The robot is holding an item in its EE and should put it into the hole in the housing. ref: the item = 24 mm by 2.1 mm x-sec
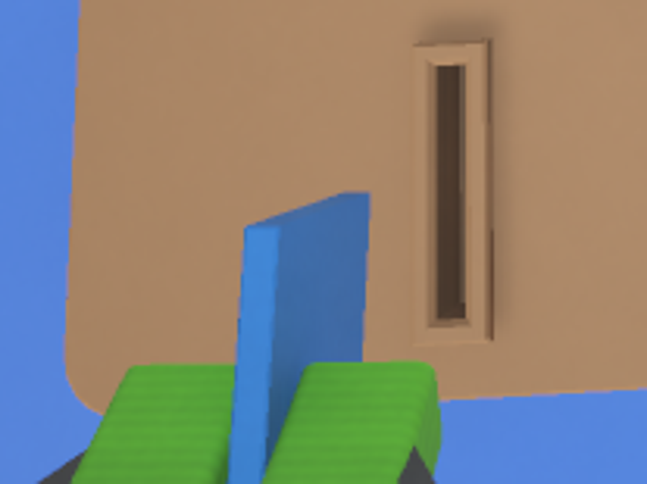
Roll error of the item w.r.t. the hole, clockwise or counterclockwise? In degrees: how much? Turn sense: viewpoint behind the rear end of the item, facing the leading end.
Clockwise, 3 degrees
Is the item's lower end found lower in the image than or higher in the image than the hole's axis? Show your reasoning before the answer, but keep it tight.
Leading end at [349, 348], hole at [449, 190]
Gap along the axis ≈ 33.5 mm
Pushed straight in, it lands at [442, 290]
Its miss has a component of 99.7 px down in the image
Scale that way ≈ 10.37 px/mm
Offset = 99.7 / 10.37 = 9.6 mm
Final answer: Lower
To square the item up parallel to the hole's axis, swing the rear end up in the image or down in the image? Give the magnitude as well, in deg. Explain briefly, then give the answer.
Leading end at [349, 348]
30 mm back along its center line: [256, 428]
If it were straight, that would be at [213, 434]
The difference has a component of 5.6 px up in the image
At about 17.57 px/mm, that's 5.6 / 17.57 = 0.3 mm
Its rear end leans asin(0.3 / 30) = 1° that way, so its leading end points down in the image
Final answer: Down, 1 degree
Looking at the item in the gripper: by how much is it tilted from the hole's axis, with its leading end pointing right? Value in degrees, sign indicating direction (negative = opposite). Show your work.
Leading end at [349, 348]
30 mm back along its center line: [256, 428]
If it were straight, that would be at [213, 434]
The difference has a component of 41.3 px right
At about 16.52 px/mm, that's 41.3 / 16.52 = 2.5 mm
Its rear end leans asin(2.5 / 30) = 5° that way, so its leading end points left
Final answer: -5
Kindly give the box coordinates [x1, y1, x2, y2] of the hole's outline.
[433, 64, 465, 321]
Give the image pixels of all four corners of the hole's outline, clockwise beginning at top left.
[433, 65], [463, 64], [465, 319], [433, 321]
